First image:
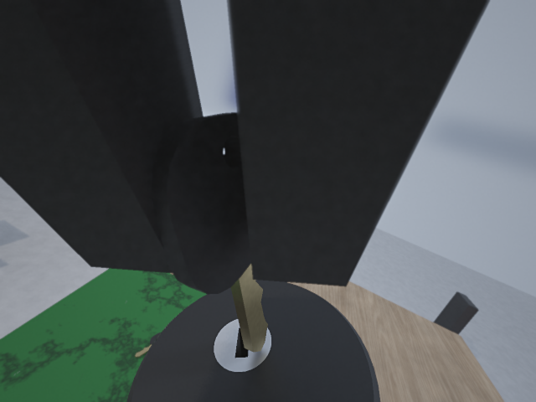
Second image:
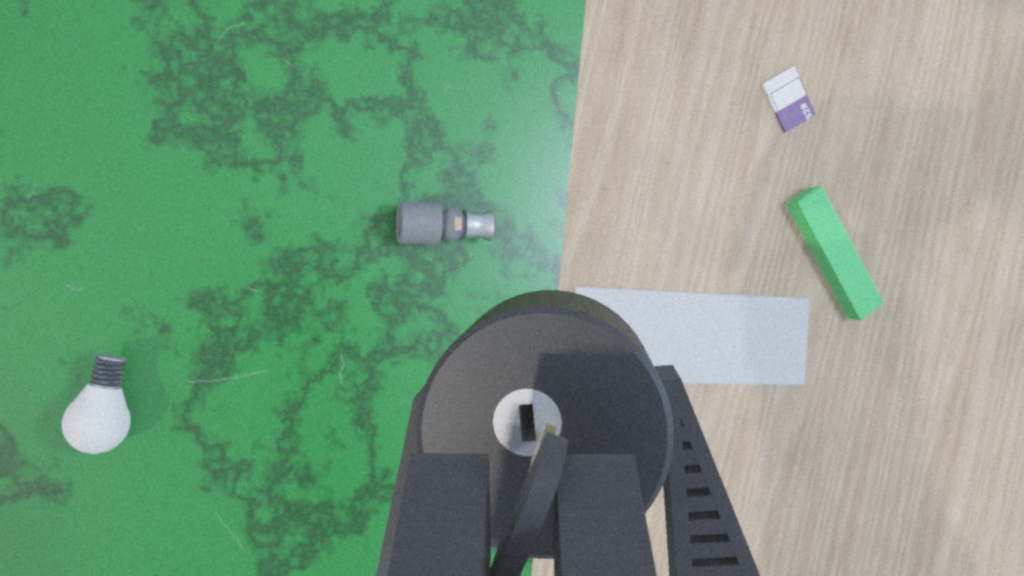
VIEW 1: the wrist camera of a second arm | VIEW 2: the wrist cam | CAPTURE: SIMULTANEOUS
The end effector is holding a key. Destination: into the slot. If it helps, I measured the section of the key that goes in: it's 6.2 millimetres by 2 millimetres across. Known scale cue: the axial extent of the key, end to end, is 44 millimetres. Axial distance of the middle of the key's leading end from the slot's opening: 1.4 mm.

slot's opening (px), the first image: (243, 341)
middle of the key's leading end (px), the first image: (258, 344)
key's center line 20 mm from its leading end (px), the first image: (245, 269)
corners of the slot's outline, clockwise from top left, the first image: (238, 327), (250, 327), (248, 357), (234, 358)
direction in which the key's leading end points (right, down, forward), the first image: [0.09, 0.90, 0.42]
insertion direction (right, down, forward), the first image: [0.03, 0.94, 0.33]
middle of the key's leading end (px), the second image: (547, 433)
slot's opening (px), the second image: (527, 422)
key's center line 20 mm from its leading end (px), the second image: (535, 479)
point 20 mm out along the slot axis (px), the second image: (519, 453)
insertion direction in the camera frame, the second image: [0.08, -0.08, 0.99]
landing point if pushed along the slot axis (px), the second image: (547, 431)
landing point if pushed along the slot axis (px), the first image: (259, 349)

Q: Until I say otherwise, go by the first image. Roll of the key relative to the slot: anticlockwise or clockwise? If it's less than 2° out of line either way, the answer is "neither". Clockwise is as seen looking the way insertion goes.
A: clockwise

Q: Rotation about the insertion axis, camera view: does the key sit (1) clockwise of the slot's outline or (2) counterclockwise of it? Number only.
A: 1

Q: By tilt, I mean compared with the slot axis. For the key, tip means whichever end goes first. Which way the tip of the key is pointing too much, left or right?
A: It points too much to the right.

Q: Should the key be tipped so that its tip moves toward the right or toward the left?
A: Its tip should move toward the left.

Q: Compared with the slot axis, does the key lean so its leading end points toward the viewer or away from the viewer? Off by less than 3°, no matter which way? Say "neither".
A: away

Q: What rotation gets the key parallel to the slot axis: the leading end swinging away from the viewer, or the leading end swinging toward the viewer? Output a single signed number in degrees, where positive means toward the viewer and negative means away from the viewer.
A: 5

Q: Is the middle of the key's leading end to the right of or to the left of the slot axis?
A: right

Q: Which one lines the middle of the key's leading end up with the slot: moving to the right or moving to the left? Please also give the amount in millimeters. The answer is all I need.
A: 3 mm left

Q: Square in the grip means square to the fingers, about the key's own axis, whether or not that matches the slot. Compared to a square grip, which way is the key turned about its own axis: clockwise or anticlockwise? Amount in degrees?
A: 22° clockwise

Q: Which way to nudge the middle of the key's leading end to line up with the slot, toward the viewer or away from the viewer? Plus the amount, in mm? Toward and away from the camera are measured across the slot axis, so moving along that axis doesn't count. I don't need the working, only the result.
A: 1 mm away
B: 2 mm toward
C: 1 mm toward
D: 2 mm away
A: D

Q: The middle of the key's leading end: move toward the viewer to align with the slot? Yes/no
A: no

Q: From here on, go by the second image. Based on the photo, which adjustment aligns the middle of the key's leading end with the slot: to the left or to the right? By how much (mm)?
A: 4 mm left
